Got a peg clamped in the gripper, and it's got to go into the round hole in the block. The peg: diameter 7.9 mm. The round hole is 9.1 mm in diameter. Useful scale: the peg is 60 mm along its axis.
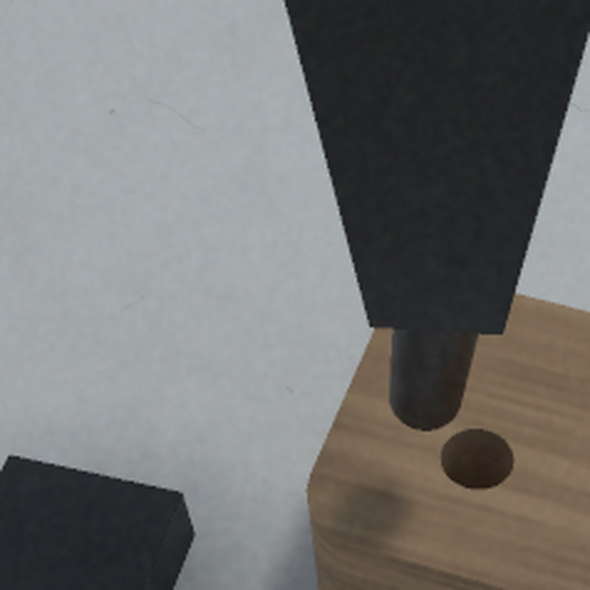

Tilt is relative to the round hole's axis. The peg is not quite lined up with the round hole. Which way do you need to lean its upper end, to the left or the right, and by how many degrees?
To the left, 3°
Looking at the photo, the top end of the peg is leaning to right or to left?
right
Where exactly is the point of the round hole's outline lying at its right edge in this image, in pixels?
[513, 462]
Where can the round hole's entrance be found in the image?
[477, 458]
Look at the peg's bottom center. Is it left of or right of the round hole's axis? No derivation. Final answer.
Left
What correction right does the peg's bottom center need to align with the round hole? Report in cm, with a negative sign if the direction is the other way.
0.65
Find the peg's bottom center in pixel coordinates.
[425, 396]
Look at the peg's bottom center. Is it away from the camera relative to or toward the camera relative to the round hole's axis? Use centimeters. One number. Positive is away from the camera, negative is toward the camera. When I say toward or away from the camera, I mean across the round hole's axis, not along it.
-0.47
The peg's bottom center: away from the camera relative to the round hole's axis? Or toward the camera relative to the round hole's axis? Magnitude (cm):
Toward, 0.47 cm
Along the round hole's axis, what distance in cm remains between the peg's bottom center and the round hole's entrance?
1.78 cm
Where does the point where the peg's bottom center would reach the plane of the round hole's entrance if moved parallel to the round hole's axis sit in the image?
[420, 486]
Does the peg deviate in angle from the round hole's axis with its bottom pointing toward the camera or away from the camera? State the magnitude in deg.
Away, 17°
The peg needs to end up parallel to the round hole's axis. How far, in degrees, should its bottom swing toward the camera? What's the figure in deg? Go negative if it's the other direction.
17
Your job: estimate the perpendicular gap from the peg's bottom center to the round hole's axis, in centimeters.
0.81 cm
